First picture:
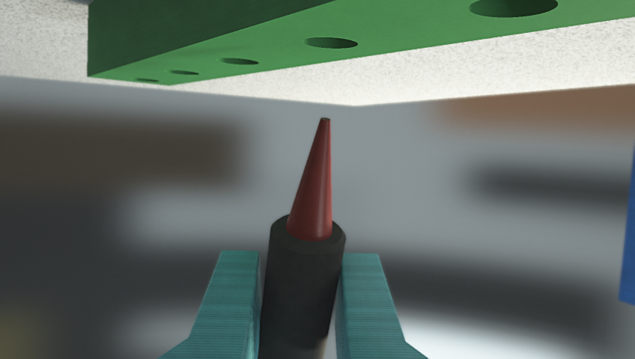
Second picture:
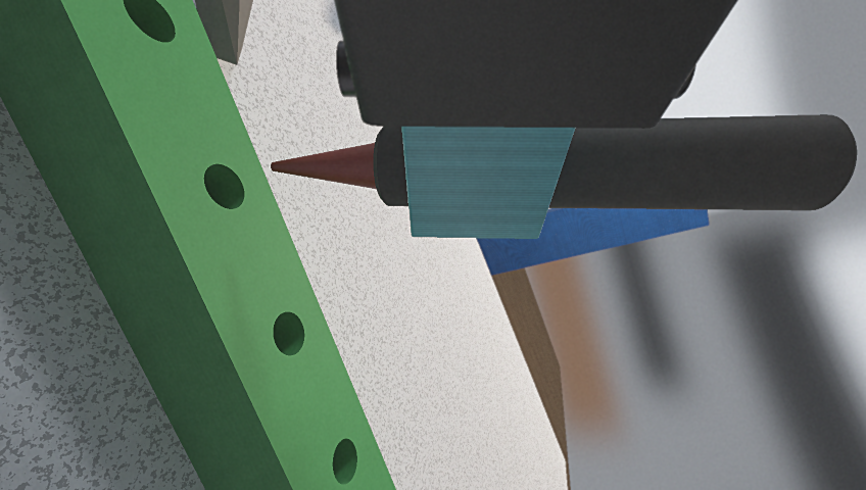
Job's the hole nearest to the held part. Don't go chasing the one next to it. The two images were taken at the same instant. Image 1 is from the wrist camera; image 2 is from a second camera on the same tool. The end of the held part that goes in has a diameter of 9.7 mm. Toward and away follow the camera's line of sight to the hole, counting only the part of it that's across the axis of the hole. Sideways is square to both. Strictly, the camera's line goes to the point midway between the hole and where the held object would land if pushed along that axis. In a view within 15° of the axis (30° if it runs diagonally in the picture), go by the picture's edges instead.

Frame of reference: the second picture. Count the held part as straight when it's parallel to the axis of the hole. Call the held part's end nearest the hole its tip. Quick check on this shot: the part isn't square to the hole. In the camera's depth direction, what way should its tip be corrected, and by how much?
Away from the camera, 5°

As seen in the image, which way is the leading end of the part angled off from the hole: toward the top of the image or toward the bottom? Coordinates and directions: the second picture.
top

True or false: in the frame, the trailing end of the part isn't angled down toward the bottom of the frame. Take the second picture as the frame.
False

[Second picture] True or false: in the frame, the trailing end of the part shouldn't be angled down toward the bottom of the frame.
True
